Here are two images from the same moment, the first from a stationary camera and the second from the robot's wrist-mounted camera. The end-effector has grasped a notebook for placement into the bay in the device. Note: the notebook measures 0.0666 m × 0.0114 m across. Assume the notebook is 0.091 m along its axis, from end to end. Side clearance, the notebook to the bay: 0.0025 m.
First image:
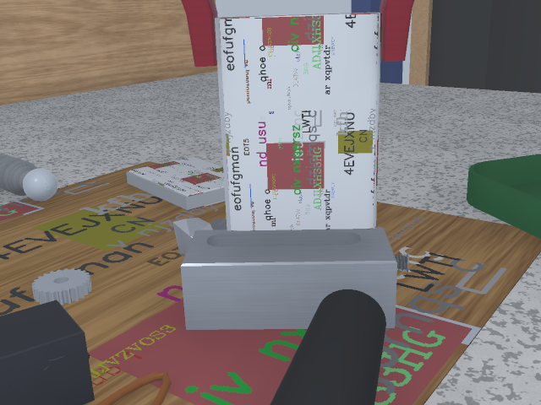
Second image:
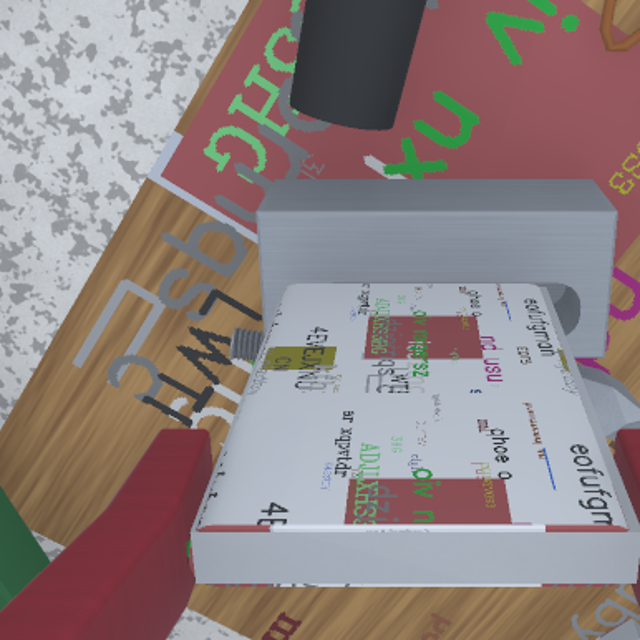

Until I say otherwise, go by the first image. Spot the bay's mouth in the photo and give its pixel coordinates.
(283, 238)
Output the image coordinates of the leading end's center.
(301, 225)
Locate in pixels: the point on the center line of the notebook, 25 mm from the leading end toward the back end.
(300, 172)
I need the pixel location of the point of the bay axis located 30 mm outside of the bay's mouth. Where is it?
(281, 177)
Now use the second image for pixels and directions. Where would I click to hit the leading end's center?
(412, 303)
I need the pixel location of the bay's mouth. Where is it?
(445, 311)
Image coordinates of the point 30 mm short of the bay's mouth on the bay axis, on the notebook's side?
(449, 366)
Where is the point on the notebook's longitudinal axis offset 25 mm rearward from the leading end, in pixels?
(412, 350)
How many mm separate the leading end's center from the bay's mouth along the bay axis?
8.6 mm
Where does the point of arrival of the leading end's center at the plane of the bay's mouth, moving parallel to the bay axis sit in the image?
(412, 290)
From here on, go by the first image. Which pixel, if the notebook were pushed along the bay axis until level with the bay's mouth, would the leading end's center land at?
(301, 243)
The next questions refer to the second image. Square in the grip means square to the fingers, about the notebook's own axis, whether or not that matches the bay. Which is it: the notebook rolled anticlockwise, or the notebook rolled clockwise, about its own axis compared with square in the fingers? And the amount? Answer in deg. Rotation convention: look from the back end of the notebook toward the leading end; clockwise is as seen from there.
0 degrees
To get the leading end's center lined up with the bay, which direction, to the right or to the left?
Right
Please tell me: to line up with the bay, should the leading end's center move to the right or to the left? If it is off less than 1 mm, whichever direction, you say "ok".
Right
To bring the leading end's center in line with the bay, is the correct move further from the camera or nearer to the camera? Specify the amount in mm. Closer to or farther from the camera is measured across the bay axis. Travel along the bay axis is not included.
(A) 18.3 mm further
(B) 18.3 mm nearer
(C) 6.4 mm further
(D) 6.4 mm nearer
C
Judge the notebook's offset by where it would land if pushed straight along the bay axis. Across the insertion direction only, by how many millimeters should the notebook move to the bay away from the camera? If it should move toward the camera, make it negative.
+6.4 mm
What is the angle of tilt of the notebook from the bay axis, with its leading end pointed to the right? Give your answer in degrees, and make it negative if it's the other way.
0
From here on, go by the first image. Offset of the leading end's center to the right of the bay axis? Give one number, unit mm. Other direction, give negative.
8.5
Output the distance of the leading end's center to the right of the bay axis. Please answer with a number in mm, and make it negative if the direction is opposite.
8.5
